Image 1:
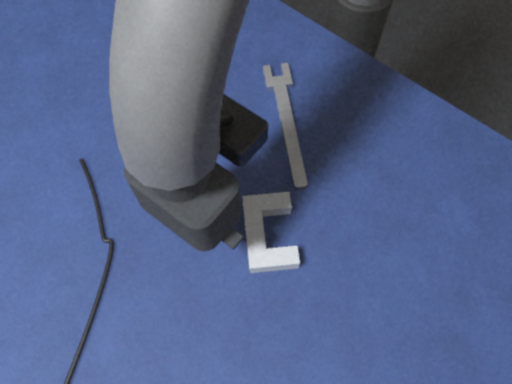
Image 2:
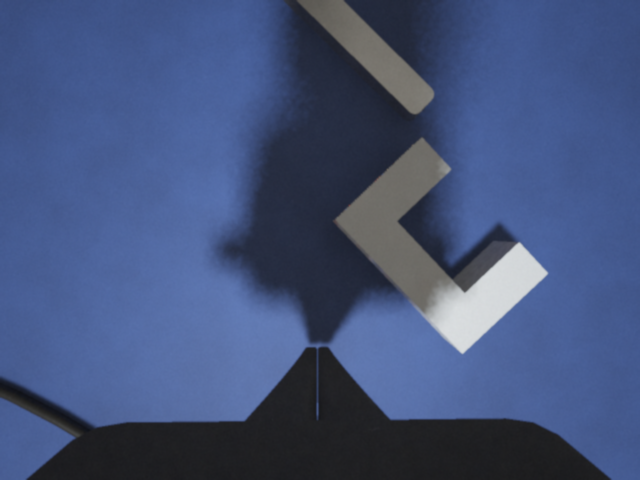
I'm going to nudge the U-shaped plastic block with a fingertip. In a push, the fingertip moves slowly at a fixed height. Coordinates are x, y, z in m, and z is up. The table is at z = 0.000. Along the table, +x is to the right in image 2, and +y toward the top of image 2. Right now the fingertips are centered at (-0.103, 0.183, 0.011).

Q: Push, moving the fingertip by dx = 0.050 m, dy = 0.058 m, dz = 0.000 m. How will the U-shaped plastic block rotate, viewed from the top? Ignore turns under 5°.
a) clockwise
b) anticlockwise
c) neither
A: a
